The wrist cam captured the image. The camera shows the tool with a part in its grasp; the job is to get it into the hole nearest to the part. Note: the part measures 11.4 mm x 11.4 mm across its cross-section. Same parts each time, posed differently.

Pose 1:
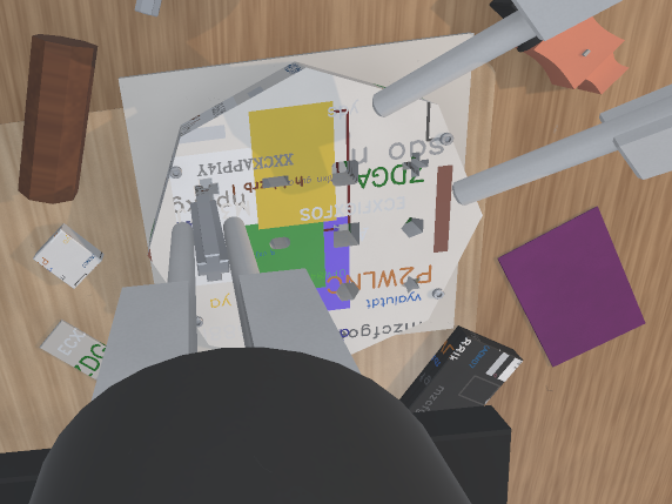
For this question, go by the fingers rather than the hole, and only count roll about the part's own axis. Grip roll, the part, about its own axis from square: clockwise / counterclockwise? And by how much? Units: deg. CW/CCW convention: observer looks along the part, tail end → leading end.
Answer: 0 degrees

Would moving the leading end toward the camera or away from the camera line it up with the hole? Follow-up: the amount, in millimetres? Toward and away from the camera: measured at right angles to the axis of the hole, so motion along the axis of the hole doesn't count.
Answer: away, 4.5 mm

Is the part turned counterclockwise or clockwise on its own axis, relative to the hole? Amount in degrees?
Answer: clockwise, 1 degree

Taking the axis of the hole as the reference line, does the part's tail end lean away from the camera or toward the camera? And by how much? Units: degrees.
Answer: away, 4 degrees
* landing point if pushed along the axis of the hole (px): [200, 182]

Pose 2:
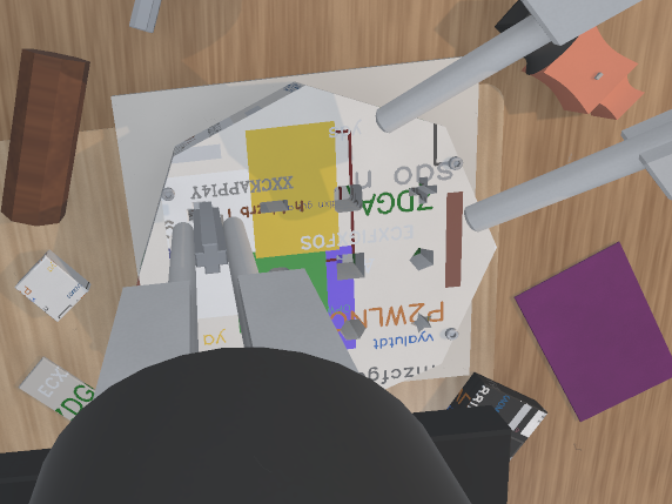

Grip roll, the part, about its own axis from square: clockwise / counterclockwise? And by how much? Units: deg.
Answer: 0 degrees

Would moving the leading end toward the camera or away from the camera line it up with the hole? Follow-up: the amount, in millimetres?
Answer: away, 4.4 mm

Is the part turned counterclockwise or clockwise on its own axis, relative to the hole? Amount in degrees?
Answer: 0 degrees

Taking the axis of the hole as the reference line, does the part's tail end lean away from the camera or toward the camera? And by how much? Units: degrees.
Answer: 0 degrees
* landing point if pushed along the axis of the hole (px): [205, 205]

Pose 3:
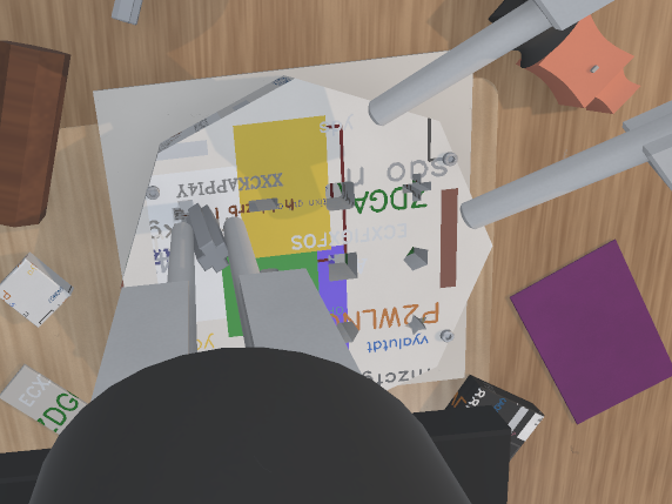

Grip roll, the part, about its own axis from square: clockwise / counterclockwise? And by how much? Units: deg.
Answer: counterclockwise, 27 degrees

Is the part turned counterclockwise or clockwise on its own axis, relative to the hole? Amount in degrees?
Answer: counterclockwise, 27 degrees

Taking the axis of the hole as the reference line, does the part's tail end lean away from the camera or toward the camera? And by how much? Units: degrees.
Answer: toward, 1 degree
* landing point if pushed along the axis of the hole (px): [199, 213]

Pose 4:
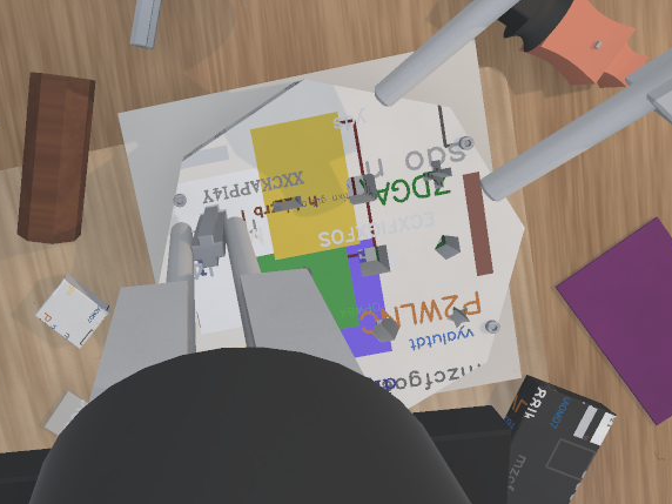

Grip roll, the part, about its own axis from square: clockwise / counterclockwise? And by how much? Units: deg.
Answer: counterclockwise, 4 degrees

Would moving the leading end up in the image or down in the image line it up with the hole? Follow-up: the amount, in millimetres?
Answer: down, 2.3 mm

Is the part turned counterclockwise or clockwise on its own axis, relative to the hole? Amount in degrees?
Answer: clockwise, 1 degree

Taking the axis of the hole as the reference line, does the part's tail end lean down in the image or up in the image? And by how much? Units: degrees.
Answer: down, 1 degree
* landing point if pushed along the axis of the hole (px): [212, 213]

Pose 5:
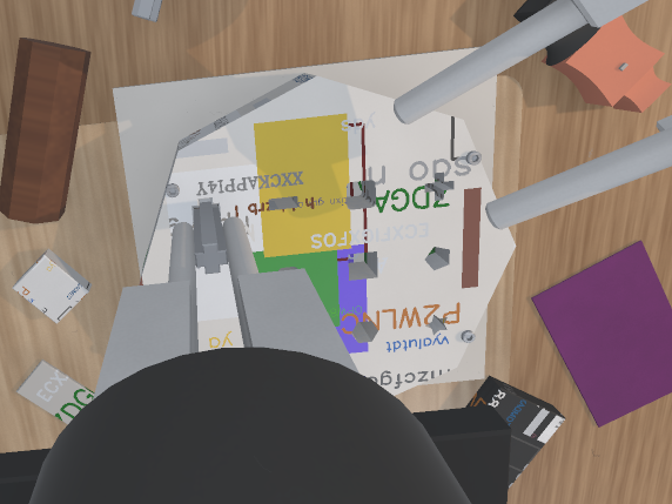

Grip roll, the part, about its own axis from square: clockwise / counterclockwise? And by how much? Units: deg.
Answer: 0 degrees

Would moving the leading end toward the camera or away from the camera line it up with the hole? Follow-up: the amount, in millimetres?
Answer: 0.0 mm

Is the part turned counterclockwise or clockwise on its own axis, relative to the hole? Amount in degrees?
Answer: 0 degrees

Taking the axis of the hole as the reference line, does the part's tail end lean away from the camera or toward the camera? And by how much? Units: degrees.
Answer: 0 degrees
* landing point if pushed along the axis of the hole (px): [206, 211]

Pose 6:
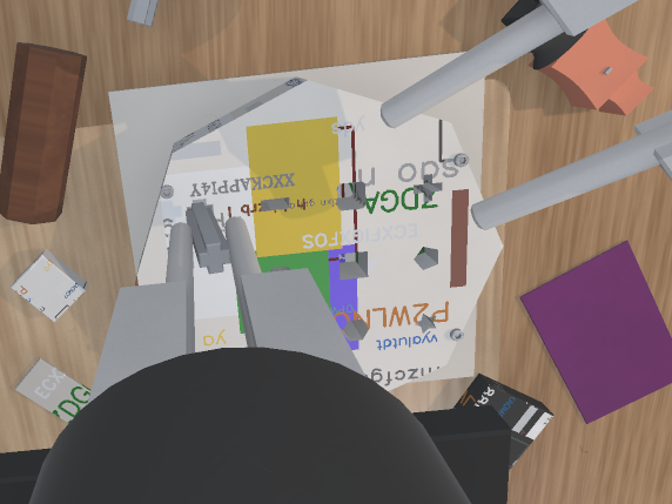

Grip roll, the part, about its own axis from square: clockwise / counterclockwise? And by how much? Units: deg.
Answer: 0 degrees

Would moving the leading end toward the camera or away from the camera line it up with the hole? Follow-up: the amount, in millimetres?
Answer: away, 1.8 mm

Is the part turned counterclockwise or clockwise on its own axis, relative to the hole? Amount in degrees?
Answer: 0 degrees

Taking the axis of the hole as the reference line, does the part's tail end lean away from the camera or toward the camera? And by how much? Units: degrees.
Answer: 0 degrees
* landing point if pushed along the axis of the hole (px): [198, 208]

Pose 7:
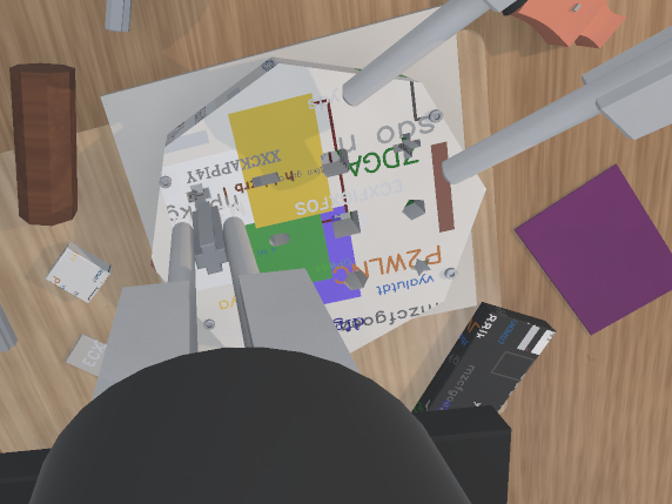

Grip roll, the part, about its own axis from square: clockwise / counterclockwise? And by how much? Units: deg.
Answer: counterclockwise, 9 degrees

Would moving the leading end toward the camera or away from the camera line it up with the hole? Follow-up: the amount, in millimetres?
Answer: away, 4.3 mm

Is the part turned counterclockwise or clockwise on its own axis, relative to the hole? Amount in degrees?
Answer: 0 degrees

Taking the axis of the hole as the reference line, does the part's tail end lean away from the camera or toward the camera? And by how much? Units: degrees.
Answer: toward, 6 degrees
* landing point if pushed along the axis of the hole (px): [205, 188]

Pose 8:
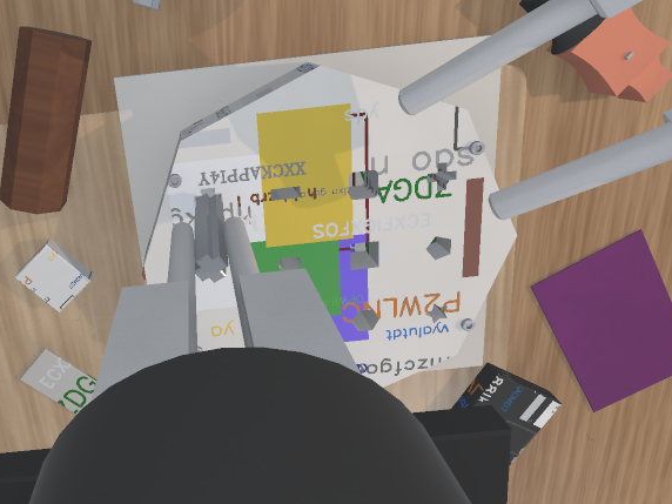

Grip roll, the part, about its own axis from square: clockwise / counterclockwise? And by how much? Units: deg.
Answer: counterclockwise, 31 degrees

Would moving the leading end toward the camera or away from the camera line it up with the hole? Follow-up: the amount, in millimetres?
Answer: 0.0 mm

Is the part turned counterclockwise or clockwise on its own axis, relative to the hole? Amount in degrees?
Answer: counterclockwise, 31 degrees

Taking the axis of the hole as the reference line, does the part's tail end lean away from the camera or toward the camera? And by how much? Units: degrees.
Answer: away, 9 degrees
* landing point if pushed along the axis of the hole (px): [208, 201]
